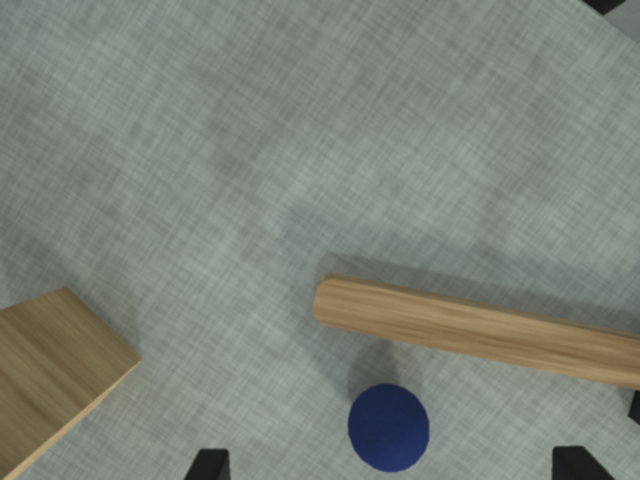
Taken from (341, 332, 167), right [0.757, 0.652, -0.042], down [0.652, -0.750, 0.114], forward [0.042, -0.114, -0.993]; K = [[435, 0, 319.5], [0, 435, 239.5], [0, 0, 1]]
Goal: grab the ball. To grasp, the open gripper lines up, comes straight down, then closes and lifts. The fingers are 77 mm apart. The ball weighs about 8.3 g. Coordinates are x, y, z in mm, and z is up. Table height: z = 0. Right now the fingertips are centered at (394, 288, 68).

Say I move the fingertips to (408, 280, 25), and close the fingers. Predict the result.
It slips out of the fingers as they lift.
